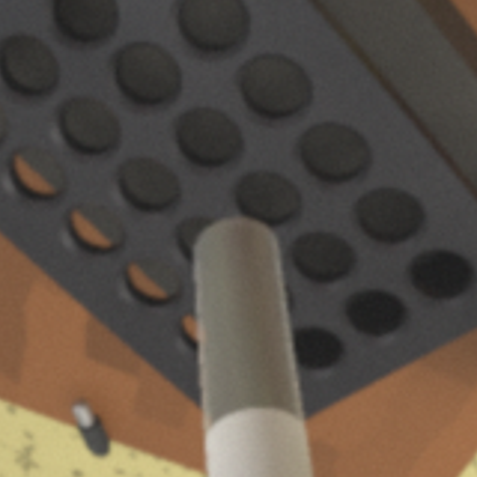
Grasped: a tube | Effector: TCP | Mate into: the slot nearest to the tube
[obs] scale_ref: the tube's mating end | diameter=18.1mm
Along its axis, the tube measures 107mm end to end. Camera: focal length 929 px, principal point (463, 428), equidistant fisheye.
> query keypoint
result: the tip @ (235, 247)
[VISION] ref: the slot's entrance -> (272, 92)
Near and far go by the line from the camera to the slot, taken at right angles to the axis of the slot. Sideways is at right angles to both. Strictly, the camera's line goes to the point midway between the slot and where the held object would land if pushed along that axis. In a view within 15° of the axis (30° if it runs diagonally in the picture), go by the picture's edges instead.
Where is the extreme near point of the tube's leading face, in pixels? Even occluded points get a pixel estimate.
(247, 219)

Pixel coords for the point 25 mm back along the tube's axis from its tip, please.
(243, 329)

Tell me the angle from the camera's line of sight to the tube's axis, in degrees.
40.8°

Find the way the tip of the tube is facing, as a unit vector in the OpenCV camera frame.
[-0.23, -0.78, 0.58]

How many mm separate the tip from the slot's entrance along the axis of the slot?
64.7 mm

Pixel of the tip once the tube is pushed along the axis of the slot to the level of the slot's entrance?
(287, 116)

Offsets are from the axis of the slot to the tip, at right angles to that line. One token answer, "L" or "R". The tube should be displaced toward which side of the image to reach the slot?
L

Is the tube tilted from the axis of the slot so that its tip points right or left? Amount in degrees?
left, 16.6°

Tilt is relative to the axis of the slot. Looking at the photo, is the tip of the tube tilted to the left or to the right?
To the left.

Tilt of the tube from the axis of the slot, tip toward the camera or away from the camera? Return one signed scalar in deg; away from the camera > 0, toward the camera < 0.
-0.6

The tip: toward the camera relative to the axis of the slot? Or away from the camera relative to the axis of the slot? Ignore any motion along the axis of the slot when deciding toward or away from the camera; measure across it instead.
away

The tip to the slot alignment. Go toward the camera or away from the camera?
toward
